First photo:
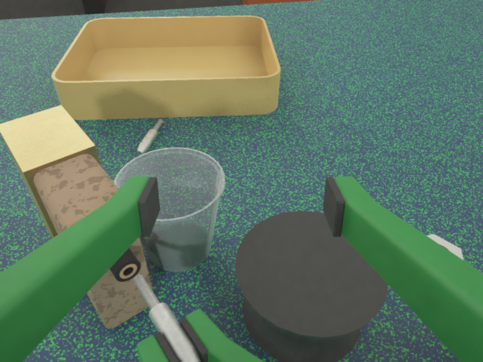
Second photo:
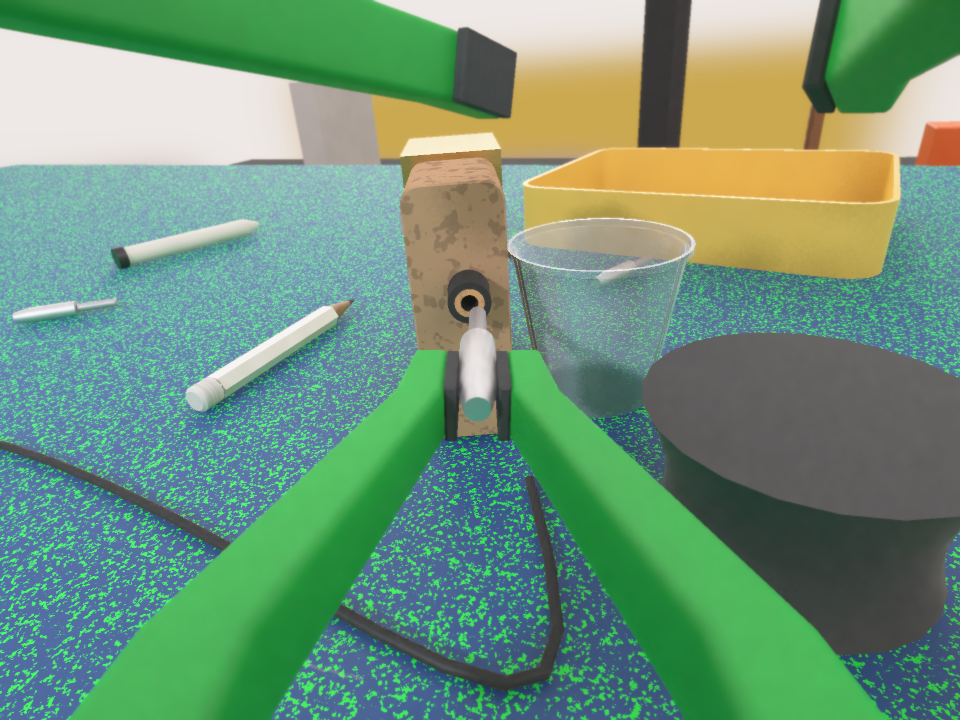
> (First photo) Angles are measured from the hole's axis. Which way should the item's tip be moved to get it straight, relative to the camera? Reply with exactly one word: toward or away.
toward
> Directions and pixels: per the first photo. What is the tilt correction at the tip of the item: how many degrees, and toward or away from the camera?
2.2° toward the camera
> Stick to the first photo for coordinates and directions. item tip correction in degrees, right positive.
-1.8
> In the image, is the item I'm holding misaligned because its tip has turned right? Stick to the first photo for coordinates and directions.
Yes
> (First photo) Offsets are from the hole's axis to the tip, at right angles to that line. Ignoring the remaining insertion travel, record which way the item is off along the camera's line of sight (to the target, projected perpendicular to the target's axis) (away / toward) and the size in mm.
Away, 1.6 mm
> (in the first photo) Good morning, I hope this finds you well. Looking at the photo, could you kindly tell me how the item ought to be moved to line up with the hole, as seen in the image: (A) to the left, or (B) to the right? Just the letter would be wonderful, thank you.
A
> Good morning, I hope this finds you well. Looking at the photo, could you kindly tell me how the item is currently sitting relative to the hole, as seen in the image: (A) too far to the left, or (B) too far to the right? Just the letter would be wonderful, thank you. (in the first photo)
B
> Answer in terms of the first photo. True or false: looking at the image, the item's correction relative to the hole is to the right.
False
